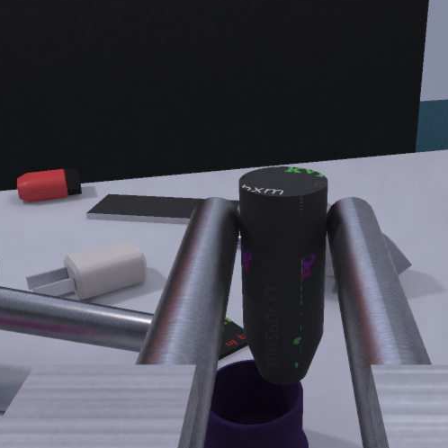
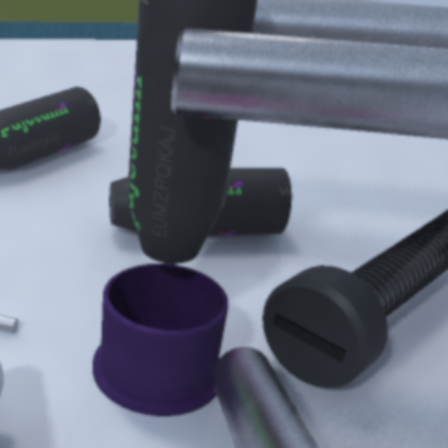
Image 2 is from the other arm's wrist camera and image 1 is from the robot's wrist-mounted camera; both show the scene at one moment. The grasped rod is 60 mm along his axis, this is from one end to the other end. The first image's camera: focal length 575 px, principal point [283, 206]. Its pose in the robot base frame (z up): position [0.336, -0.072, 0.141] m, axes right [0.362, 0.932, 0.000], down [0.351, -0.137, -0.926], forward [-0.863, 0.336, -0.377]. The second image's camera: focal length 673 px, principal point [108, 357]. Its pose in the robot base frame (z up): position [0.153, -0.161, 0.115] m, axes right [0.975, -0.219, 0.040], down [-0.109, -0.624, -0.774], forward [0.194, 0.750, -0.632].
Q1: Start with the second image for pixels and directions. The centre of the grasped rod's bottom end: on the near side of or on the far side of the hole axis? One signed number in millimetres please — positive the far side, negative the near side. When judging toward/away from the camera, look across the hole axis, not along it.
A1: 9.5
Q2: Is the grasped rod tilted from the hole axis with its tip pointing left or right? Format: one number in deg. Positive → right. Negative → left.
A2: 0.0
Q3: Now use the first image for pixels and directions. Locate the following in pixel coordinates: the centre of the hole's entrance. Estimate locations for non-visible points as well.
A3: [252, 390]
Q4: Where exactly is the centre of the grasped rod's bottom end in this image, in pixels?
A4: [283, 368]
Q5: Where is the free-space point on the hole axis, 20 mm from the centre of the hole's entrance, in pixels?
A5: [250, 335]
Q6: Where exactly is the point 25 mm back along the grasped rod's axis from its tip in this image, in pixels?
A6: [283, 296]
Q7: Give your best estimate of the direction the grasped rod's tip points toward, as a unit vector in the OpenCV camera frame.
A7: [0.00, 0.93, 0.38]
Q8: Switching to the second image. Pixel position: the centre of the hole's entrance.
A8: [165, 295]
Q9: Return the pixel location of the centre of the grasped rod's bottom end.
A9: [170, 248]
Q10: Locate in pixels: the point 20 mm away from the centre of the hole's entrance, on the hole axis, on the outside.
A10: [173, 222]
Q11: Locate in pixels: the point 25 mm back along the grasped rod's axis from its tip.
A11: [180, 152]
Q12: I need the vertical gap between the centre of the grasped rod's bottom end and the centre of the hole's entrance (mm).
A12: 7.7
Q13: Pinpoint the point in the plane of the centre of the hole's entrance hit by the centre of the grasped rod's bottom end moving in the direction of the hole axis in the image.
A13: [167, 274]
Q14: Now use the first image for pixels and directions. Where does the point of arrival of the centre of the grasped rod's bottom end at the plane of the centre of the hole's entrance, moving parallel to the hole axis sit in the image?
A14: [283, 389]
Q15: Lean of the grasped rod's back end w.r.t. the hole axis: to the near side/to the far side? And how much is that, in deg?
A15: 0.0 deg
